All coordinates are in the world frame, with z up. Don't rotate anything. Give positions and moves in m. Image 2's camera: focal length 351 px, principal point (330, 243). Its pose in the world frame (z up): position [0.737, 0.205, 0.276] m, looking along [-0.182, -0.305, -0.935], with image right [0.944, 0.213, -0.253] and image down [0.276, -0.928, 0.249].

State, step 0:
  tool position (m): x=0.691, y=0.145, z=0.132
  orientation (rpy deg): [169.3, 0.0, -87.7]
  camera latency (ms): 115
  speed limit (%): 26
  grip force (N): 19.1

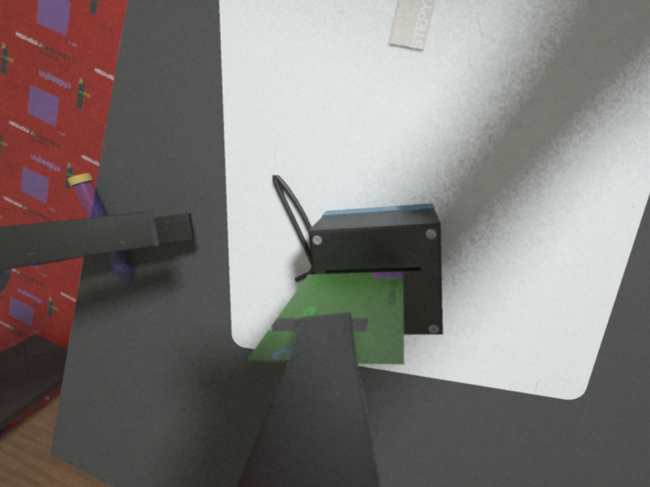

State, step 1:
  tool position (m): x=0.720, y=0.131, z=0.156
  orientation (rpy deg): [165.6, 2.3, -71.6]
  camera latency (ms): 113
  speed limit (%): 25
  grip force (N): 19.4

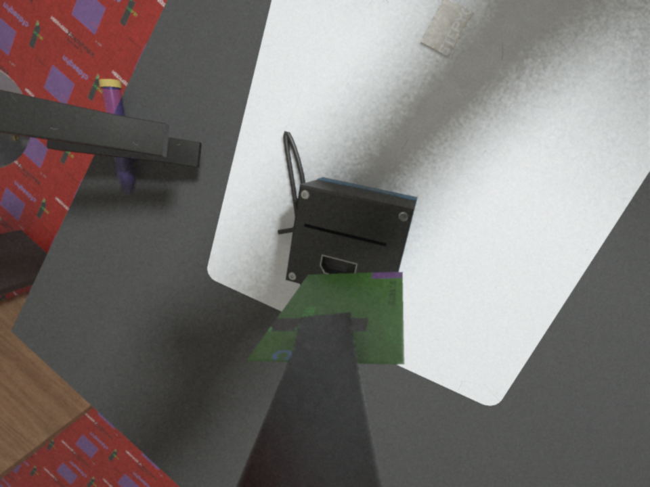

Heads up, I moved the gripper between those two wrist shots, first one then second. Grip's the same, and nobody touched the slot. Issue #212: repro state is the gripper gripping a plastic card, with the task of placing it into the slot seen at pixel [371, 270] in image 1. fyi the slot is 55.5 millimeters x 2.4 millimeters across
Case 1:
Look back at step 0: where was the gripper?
x=0.691, y=0.145, z=0.132
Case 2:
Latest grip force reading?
19.4 N
